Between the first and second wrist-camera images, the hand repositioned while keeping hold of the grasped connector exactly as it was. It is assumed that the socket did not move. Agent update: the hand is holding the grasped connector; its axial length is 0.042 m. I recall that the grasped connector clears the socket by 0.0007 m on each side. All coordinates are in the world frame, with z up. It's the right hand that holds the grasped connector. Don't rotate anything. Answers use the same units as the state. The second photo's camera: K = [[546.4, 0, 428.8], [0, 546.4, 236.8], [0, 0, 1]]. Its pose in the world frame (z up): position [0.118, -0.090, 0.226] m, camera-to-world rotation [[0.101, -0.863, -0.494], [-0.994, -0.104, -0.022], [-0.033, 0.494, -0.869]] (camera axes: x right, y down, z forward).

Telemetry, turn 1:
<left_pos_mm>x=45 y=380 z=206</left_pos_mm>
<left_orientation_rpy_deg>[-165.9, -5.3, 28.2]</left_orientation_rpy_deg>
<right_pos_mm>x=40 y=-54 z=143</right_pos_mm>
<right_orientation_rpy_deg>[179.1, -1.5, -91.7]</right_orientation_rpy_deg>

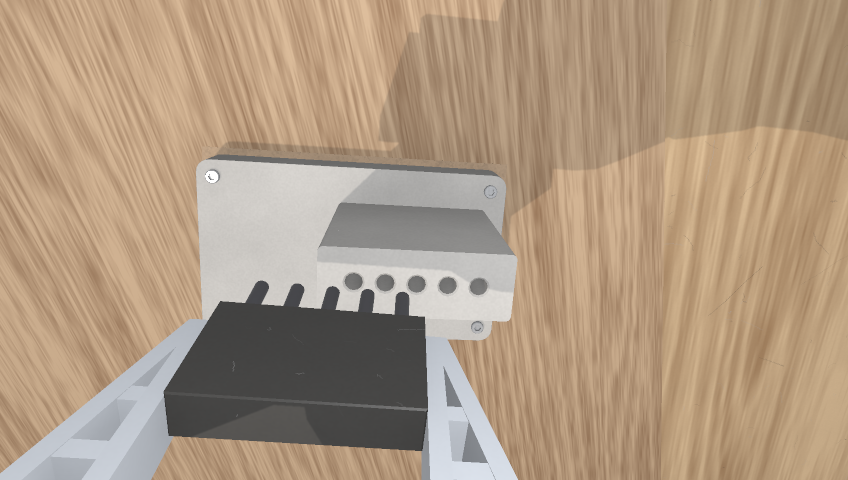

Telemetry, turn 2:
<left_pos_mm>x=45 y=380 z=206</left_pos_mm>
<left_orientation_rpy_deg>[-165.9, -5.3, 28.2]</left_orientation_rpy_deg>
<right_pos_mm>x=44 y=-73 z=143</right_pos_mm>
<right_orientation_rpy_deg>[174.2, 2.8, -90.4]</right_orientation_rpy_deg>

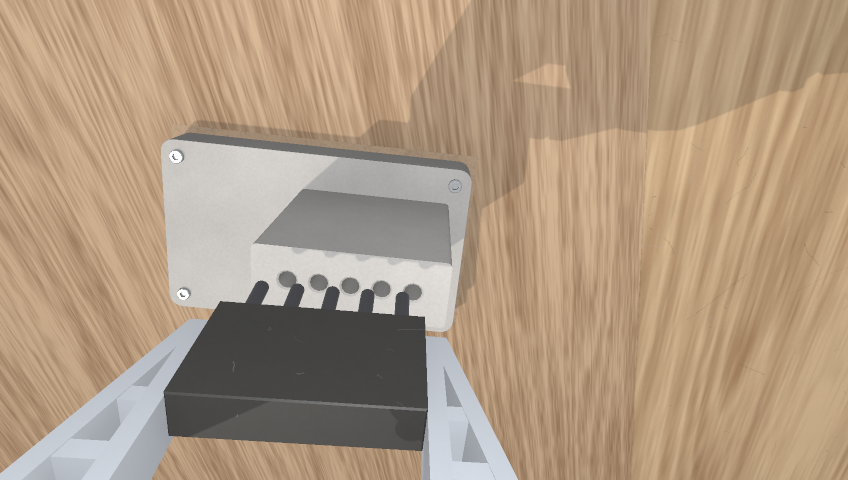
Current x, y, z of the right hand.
x=44 y=-73 z=143

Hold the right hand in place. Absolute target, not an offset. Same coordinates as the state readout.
x=44 y=-73 z=143
